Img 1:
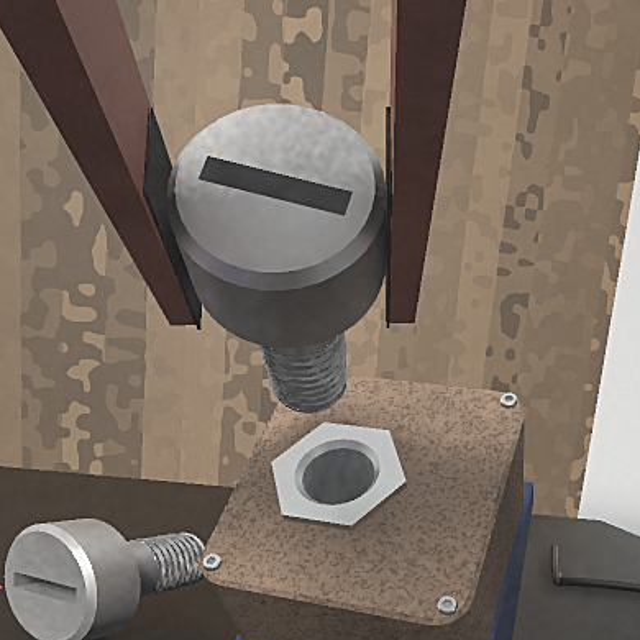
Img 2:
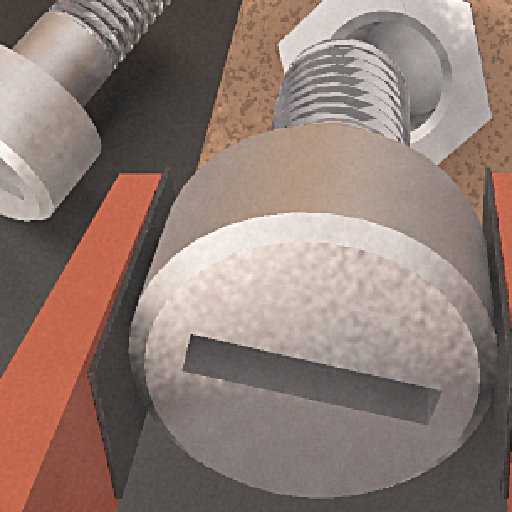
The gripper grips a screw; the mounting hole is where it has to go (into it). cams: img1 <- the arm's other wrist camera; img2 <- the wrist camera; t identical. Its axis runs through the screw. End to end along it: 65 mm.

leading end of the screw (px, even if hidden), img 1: (309,379)
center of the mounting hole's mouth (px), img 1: (337,471)
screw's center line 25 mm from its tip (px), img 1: (299,322)
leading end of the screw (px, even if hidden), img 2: (344,96)
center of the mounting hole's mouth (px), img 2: (384,80)
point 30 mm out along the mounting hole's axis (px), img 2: (353,100)
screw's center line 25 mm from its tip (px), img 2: (335,179)
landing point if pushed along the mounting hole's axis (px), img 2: (380,75)
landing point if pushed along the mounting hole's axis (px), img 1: (335,468)

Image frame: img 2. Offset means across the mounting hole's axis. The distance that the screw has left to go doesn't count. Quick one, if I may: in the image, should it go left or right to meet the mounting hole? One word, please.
right

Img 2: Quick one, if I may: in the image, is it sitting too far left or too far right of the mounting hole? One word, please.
left

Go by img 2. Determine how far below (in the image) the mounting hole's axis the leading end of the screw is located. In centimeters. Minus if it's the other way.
-0.1

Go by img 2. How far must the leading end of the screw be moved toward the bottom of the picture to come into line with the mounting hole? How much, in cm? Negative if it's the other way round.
0.1

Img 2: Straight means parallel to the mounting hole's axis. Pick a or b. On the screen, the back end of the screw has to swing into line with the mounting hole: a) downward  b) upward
b

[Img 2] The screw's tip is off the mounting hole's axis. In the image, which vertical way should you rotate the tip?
Down

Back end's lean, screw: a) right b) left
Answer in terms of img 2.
a

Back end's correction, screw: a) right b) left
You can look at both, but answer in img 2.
b

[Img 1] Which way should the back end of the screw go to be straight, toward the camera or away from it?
Away from the camera, by 21°.

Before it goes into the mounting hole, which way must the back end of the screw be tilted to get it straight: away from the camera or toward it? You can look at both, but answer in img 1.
The back end must be tilted 21° away from the camera.
